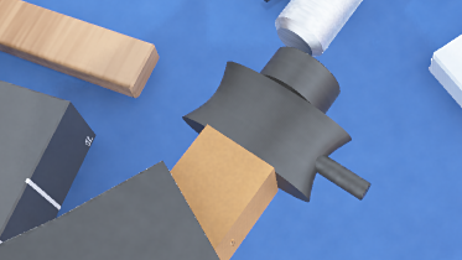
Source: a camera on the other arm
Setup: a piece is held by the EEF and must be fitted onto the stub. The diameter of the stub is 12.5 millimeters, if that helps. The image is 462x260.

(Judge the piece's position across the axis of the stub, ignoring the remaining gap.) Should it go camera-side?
Yes.
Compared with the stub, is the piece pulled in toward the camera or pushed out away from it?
Pushed out
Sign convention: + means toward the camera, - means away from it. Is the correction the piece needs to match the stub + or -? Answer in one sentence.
The correction is +.
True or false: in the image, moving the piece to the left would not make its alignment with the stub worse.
True
